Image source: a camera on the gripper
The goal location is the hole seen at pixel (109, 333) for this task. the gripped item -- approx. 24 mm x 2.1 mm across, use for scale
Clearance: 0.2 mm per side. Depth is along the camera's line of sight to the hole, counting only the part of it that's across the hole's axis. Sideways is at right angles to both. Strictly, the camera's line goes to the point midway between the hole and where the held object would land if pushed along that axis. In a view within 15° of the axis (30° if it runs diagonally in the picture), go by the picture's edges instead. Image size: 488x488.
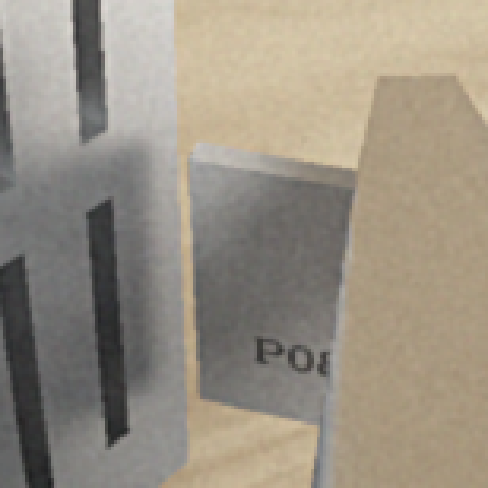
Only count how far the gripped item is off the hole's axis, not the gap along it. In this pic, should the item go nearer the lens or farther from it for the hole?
Nearer
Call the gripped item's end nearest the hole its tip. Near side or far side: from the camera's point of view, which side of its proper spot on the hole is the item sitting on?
Far side
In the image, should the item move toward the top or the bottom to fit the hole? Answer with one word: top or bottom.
bottom
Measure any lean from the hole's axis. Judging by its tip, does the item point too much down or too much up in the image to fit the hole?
down
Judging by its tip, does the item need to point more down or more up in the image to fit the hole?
up
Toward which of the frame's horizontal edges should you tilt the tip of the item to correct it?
Toward the top edge
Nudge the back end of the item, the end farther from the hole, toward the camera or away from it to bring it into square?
Toward the camera
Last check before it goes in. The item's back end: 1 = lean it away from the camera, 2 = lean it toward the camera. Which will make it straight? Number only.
2
